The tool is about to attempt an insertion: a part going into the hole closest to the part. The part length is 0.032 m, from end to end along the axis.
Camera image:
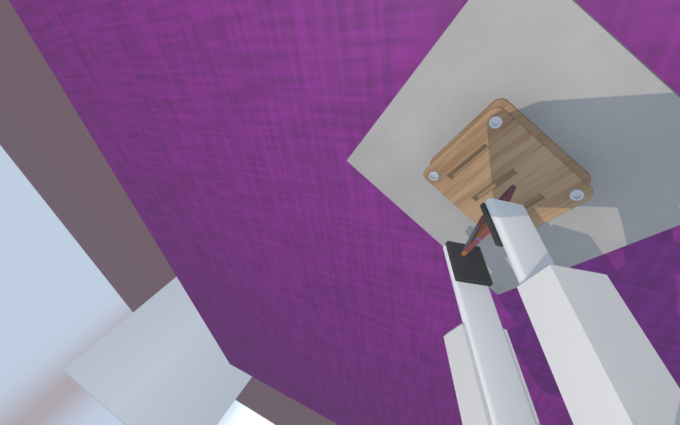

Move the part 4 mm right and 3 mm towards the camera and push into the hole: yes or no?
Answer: No. That move goes the wrong way. Tilt the part's tail end 7.0° right, pivoting on its leading end. Turn it 13.1° clockwise, as seen from its tail end. Move the part 4 mm left and 3 mm towards the camera. Then guide it straight in.
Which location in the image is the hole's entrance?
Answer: (492, 186)
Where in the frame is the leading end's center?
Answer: (497, 202)
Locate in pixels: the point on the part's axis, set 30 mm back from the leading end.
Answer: (479, 237)
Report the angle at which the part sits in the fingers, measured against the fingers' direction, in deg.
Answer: 36.7°
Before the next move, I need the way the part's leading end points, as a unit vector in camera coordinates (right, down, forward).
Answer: [0.58, -0.50, 0.64]
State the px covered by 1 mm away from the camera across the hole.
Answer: 1.8
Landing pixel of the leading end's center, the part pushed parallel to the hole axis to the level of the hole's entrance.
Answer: (499, 194)
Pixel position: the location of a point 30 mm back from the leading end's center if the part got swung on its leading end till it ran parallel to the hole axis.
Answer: (488, 240)
